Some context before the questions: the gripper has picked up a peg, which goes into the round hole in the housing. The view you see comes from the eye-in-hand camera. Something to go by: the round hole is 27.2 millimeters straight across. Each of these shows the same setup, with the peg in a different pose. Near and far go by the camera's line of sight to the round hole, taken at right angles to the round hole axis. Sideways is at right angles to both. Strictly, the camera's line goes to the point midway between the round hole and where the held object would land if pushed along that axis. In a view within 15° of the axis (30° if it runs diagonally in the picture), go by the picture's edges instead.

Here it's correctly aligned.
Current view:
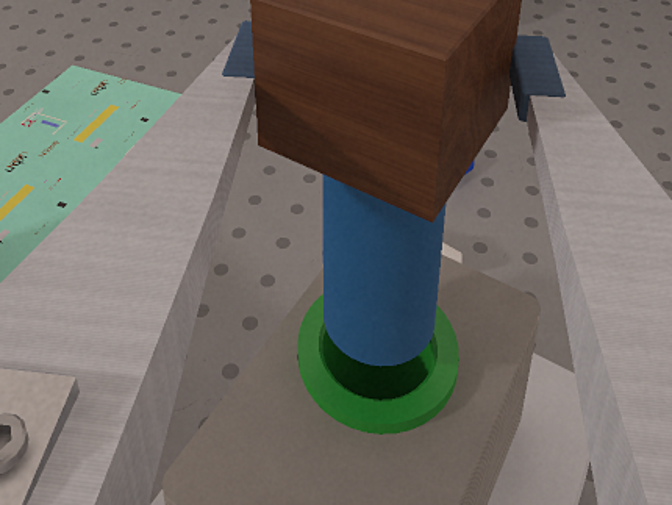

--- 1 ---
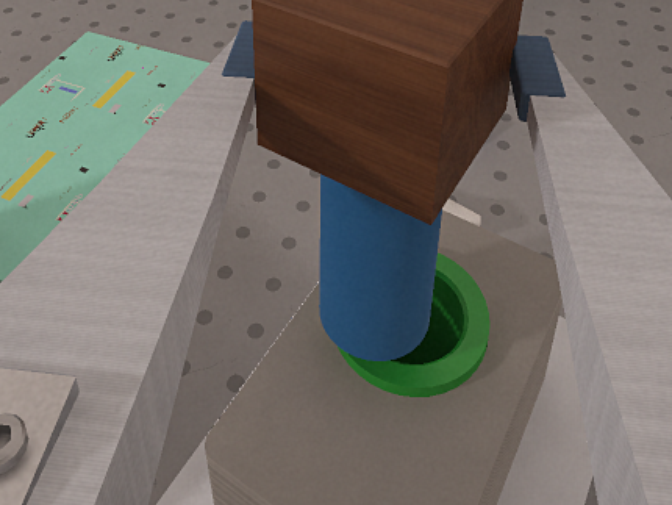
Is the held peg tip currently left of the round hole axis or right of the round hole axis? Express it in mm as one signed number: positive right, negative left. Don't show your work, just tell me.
-9

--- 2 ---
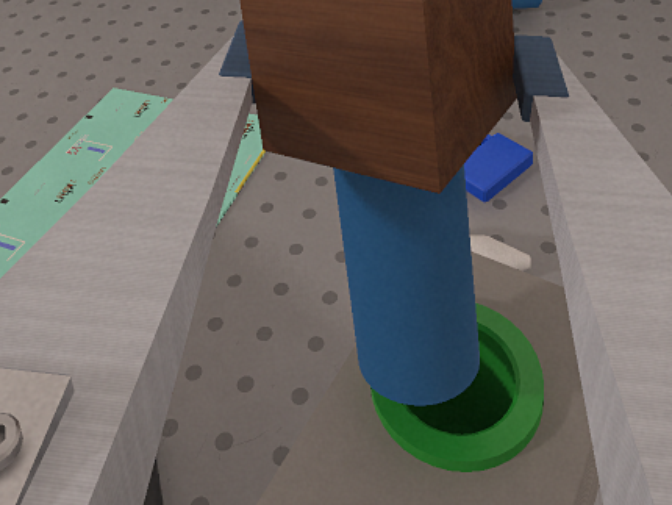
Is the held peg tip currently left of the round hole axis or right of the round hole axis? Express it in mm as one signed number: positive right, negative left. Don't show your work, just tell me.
-8

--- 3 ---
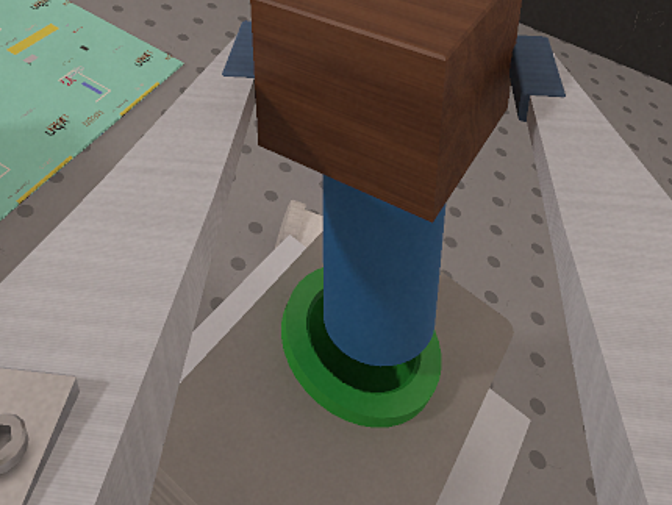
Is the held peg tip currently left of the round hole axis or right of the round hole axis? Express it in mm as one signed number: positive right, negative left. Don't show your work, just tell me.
+1

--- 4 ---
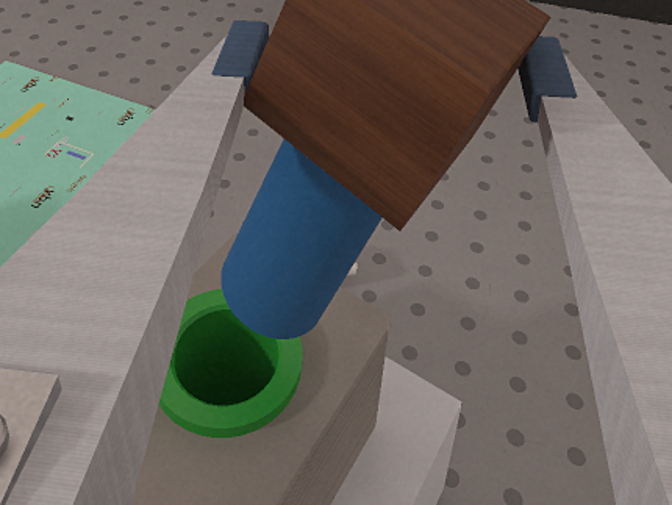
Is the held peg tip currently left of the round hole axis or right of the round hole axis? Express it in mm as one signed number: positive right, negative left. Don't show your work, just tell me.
+11

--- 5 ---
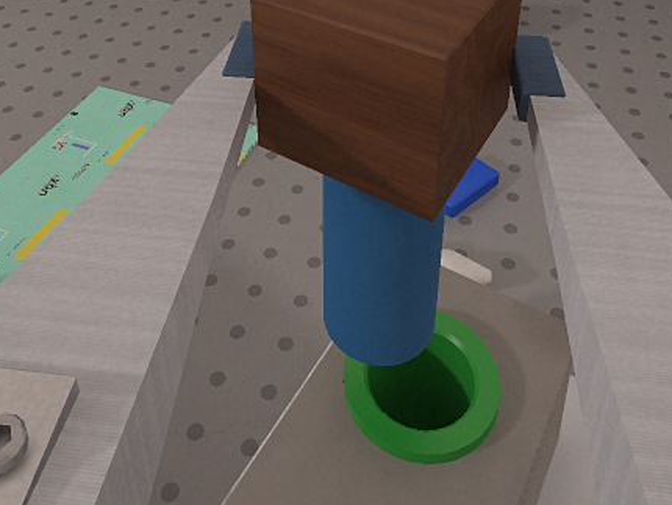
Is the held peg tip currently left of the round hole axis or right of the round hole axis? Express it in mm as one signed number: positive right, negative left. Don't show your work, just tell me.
-11

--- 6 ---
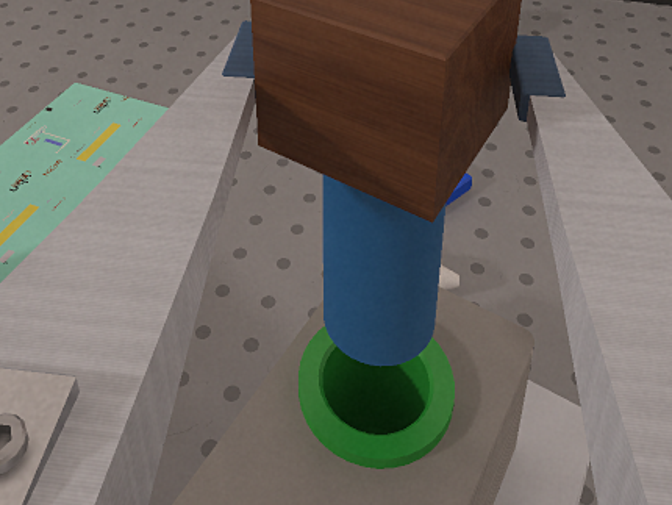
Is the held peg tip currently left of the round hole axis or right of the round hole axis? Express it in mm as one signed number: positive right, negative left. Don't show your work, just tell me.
0

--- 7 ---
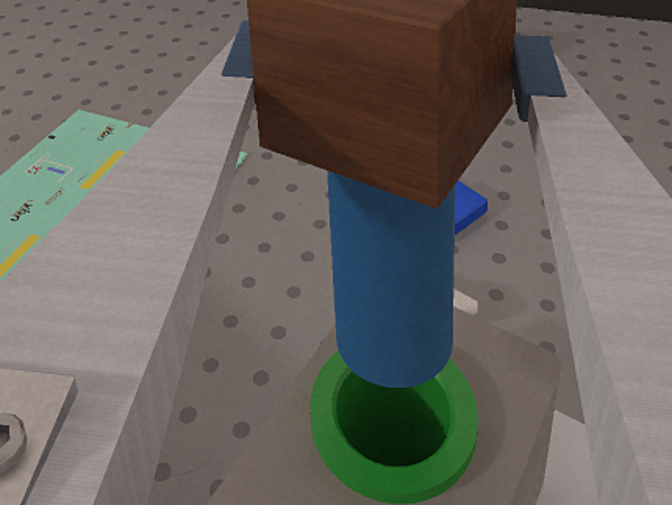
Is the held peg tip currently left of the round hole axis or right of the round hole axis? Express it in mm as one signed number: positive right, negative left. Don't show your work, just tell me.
0
